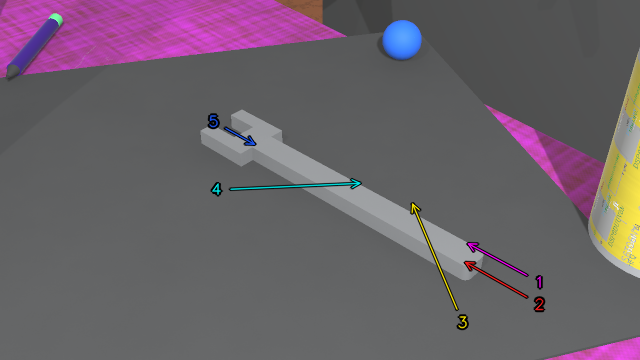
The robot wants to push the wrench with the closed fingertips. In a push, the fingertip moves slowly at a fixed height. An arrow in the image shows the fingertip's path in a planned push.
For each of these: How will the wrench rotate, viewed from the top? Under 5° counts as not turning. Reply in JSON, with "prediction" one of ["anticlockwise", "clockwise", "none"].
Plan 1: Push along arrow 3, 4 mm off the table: {"prediction": "anticlockwise"}
